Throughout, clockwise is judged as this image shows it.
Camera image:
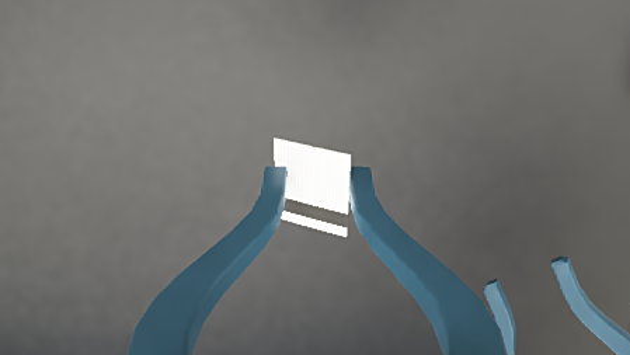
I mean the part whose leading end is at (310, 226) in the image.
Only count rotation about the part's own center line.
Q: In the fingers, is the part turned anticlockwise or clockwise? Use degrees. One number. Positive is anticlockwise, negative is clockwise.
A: -25
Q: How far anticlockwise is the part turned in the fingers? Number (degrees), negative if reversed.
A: -25
